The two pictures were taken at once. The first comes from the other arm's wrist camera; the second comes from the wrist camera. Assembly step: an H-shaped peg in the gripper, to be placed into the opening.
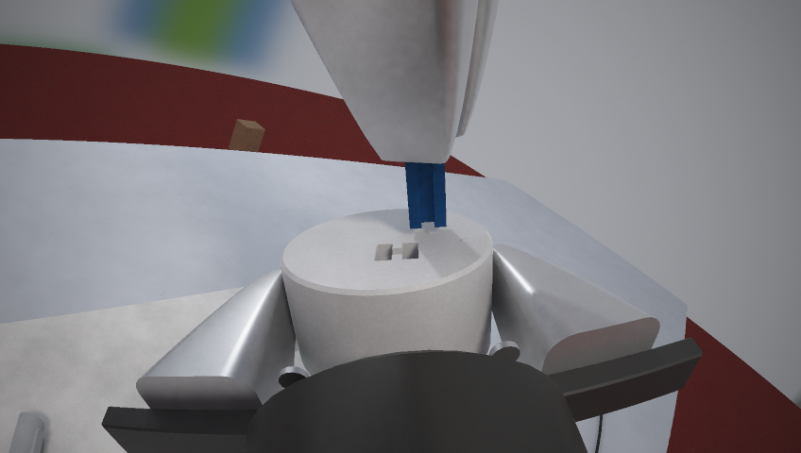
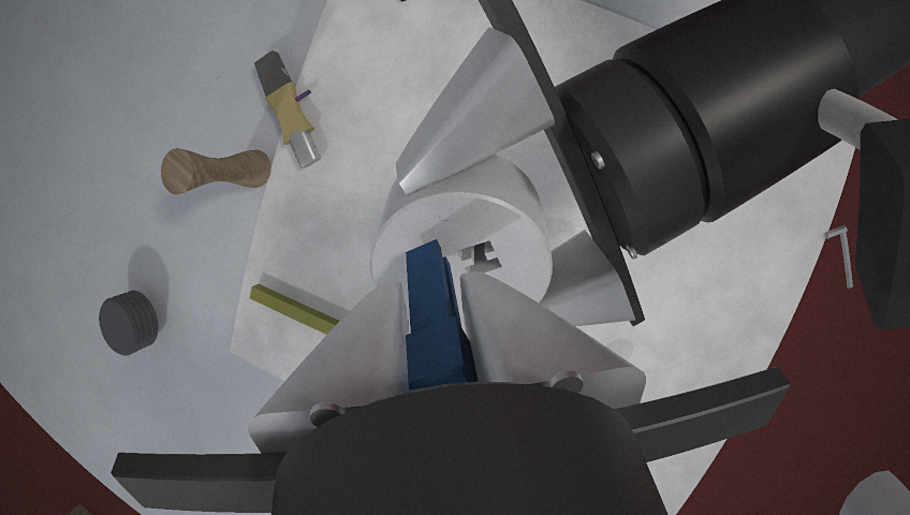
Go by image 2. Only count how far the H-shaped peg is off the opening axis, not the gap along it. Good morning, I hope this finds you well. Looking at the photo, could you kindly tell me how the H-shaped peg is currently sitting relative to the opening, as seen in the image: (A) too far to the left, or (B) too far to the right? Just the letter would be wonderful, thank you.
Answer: A

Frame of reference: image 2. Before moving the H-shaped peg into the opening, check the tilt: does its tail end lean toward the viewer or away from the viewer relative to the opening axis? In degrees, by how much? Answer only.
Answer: Toward, 4.2 degrees

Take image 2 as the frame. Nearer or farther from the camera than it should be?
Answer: nearer

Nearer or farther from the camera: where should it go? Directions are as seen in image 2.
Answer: farther

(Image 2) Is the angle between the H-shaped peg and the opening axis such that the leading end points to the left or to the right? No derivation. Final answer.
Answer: Left

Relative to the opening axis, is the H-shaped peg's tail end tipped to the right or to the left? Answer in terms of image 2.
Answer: Right

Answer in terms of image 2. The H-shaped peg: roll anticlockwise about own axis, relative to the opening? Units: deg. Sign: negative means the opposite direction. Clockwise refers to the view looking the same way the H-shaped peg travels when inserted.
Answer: -0.2

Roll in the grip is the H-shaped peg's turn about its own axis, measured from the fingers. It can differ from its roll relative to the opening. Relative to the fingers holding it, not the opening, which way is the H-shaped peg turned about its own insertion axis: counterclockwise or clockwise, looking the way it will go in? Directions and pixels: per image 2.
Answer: Counterclockwise

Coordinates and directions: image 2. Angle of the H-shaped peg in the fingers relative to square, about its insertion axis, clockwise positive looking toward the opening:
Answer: -18.8°
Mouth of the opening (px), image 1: (397, 250)
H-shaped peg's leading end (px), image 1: (427, 219)
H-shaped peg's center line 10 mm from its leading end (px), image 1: (425, 185)
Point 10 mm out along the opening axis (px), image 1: (393, 211)
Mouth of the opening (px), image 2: (479, 259)
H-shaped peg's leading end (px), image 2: (428, 257)
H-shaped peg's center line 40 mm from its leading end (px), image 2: (440, 358)
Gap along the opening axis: 3 mm
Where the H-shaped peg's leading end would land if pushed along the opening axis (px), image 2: (429, 251)
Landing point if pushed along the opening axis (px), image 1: (427, 230)
